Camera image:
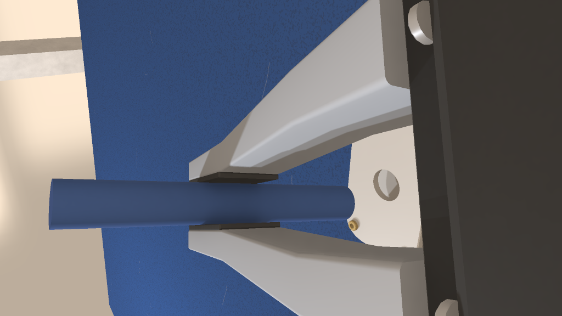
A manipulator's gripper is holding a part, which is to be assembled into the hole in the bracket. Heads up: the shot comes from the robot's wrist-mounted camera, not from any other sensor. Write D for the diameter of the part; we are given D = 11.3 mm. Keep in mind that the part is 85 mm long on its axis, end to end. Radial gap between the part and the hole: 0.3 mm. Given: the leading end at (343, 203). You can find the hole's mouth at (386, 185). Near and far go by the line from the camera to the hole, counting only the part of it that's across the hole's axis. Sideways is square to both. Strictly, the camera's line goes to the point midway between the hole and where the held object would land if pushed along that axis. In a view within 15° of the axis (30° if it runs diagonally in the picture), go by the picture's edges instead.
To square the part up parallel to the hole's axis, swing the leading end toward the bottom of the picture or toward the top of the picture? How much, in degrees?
17 degrees up
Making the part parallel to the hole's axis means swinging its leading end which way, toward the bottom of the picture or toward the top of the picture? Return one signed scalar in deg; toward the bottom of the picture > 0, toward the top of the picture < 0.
-17
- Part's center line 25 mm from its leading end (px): (280, 203)
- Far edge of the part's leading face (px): (332, 207)
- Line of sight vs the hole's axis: 44 degrees
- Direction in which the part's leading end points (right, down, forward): [0.84, 0.05, 0.54]
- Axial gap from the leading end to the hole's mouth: 22 mm
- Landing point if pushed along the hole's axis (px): (385, 185)
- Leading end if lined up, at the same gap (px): (343, 202)
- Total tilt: 17 degrees
